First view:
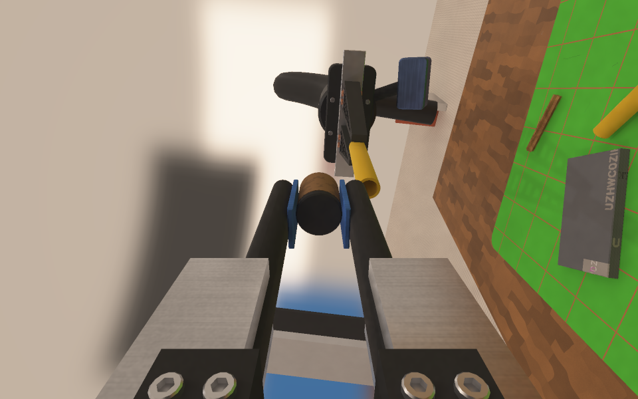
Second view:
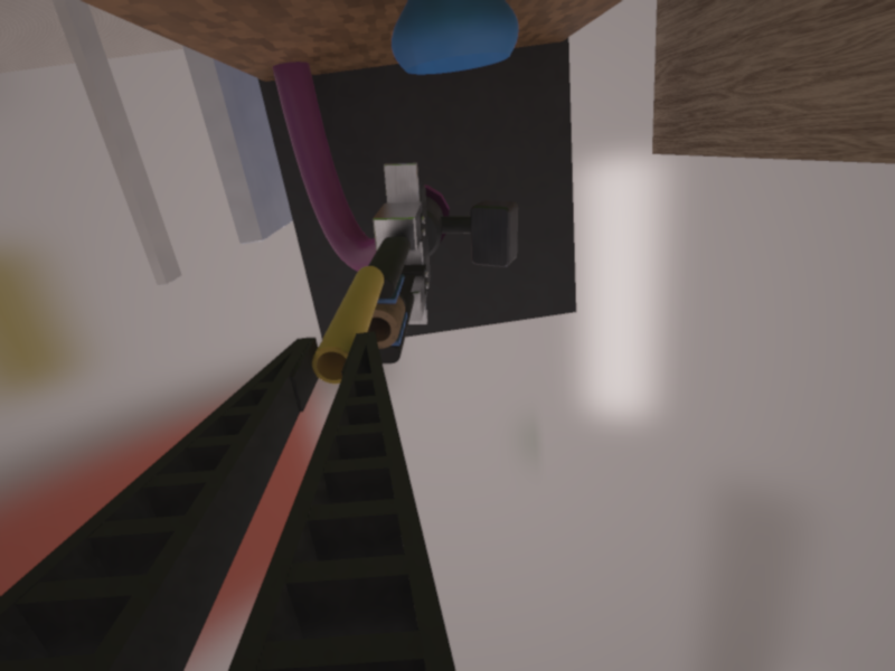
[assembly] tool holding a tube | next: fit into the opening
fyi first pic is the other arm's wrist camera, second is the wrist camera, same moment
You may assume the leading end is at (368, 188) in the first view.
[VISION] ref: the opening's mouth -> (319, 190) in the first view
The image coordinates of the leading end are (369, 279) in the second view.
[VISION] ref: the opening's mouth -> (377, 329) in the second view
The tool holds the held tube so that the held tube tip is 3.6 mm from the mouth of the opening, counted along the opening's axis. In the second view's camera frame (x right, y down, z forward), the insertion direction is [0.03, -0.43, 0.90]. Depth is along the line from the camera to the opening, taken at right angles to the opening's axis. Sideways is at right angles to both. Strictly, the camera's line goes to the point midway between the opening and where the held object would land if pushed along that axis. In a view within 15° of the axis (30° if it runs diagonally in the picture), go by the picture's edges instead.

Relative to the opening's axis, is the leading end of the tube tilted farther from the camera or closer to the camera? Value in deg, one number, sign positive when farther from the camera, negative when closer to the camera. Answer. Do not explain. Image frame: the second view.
3
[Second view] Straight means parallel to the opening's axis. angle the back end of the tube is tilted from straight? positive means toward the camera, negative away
+3°
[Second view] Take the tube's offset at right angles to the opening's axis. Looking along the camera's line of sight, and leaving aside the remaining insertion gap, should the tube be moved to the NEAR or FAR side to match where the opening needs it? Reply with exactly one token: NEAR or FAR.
FAR
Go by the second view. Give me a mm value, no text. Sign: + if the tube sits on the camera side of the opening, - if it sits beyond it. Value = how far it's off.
23
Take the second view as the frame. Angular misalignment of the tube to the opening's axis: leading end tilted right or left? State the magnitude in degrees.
2° left
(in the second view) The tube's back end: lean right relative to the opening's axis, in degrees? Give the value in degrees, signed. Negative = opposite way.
2
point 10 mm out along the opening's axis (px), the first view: (319, 184)
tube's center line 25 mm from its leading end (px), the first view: (364, 171)
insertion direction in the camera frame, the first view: [0.00, 0.38, -0.93]
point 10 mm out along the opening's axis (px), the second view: (373, 339)
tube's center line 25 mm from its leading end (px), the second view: (361, 299)
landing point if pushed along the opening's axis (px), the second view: (371, 276)
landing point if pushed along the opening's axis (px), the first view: (369, 190)
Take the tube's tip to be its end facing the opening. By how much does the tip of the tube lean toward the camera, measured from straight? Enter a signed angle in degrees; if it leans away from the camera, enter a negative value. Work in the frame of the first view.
-2°
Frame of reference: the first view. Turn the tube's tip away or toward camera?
toward
